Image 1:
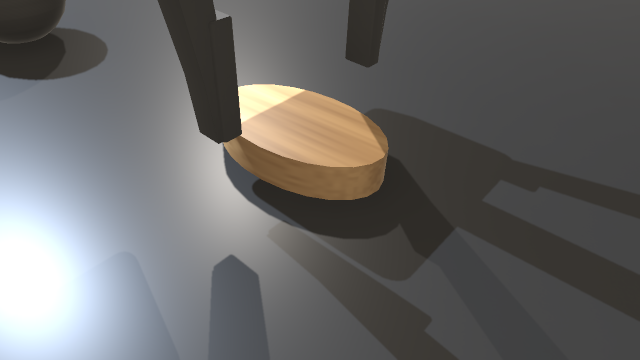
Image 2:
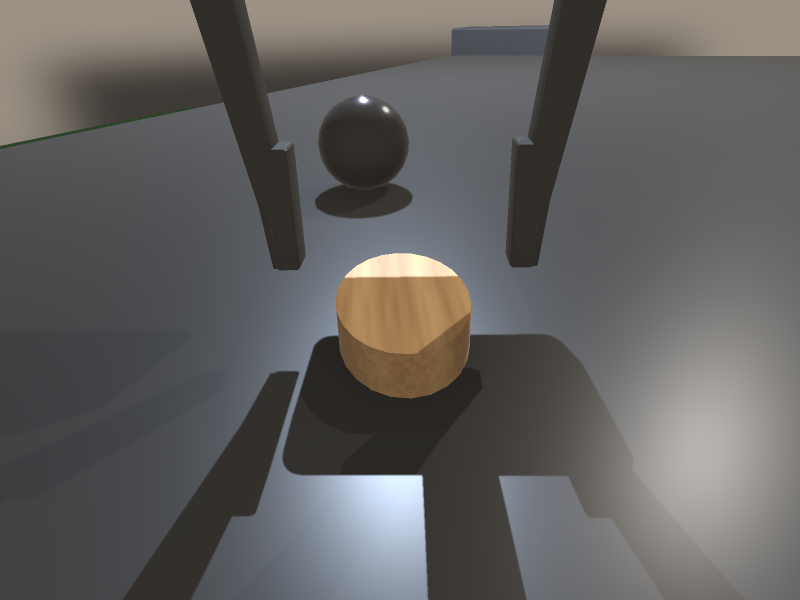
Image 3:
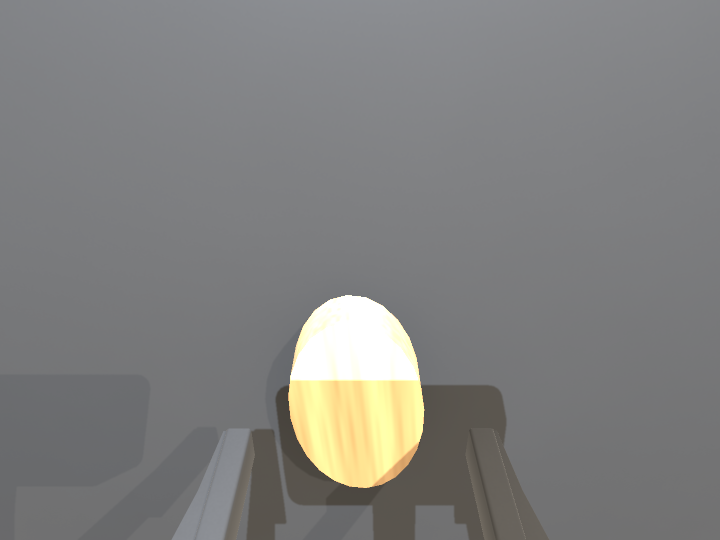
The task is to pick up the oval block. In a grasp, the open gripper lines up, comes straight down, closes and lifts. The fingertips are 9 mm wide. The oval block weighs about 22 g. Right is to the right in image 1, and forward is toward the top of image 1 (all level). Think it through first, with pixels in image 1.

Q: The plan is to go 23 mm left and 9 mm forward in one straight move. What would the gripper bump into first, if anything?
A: Path of the gripper's tip: (300, 91) to (238, 77)
Height above the table: 26 mm to 26 mm
Nothing is in the way.
Answer: Nothing
